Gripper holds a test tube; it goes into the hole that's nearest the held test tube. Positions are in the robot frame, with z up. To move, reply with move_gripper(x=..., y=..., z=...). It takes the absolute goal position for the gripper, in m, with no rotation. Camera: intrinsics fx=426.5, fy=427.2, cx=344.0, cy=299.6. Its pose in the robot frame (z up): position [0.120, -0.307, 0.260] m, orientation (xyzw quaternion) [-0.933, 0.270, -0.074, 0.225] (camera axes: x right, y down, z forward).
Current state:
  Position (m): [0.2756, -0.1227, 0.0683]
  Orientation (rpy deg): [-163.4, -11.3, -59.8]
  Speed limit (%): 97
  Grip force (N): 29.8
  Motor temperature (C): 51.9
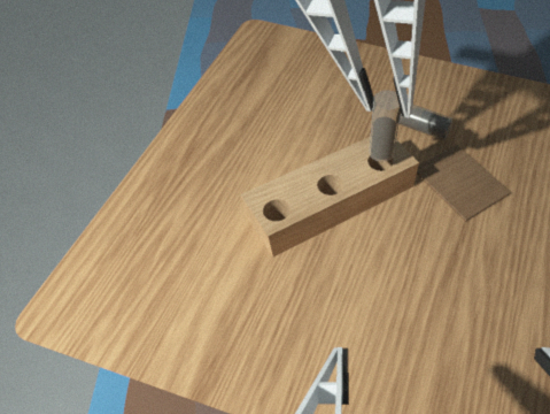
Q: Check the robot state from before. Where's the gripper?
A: [0.2756, -0.1227, 0.0683]
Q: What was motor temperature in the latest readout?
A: 51.9 C
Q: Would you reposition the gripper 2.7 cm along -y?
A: move_gripper(x=0.2756, y=-0.1497, z=0.0683)
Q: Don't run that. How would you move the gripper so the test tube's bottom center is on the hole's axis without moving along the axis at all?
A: move_gripper(x=0.2756, y=-0.1227, z=0.0683)
